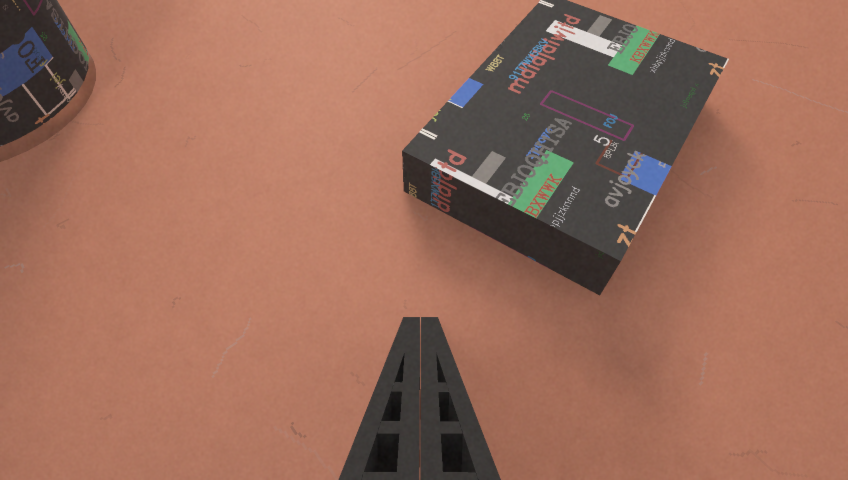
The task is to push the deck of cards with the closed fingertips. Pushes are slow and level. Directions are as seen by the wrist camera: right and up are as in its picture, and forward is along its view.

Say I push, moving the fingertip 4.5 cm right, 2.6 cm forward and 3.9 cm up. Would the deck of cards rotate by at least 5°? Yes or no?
Yes

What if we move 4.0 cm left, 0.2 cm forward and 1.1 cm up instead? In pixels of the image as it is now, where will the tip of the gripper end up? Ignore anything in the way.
(245, 284)
